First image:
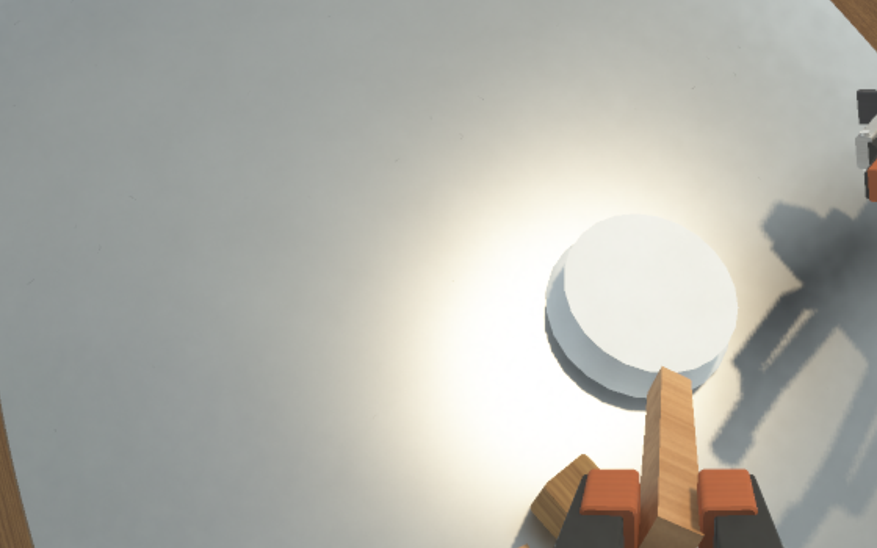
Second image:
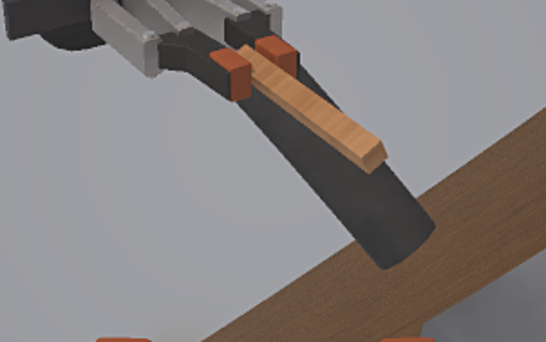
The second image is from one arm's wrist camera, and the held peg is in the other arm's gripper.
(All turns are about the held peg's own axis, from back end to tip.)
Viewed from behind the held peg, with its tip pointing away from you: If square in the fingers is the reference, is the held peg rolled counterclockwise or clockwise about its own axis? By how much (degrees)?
Clockwise, 27°
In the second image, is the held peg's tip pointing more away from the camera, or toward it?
Toward
